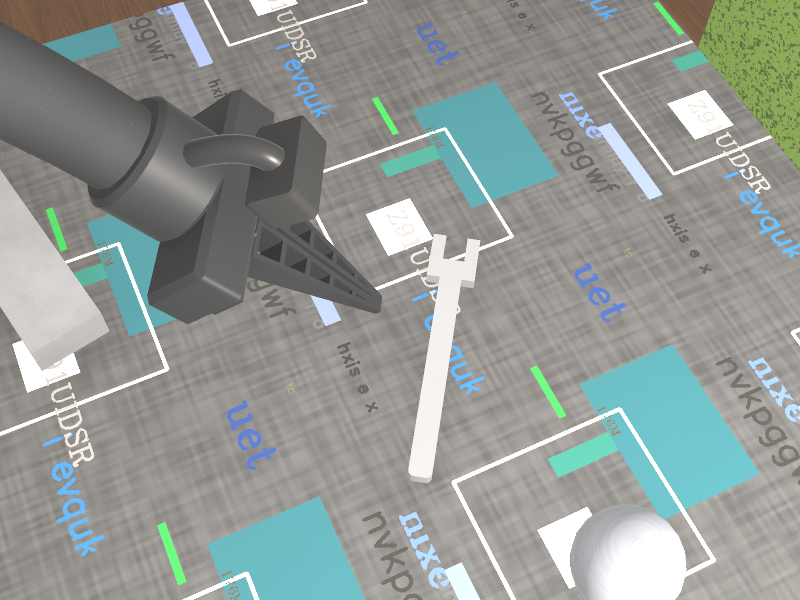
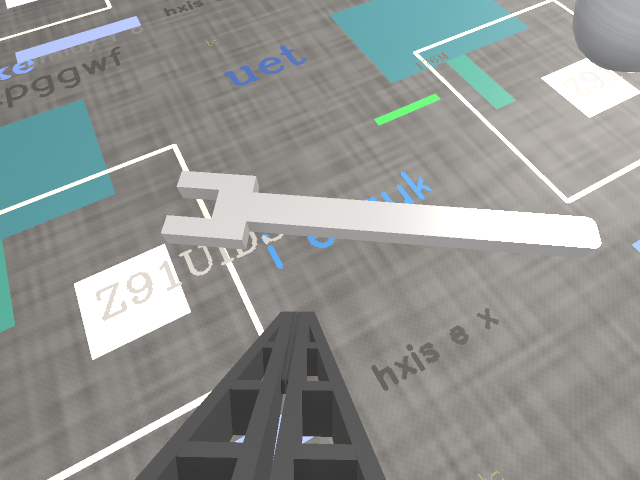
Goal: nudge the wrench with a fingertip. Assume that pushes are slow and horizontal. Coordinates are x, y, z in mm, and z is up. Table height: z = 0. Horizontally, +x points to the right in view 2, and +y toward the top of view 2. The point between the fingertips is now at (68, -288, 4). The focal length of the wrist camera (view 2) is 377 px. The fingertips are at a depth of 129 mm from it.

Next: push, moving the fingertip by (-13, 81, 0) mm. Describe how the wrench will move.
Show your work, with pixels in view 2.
The push goes from (297, 317) to (273, 139).
In view 2, it goes mostly up.
The center of mass is at (357, 220).
The push's line passes left of the center of mass.
Pushing up, left of the center of mass, turns it clockwise.
Answer: It slides, and turns clockwise by about 30° (seen from above).
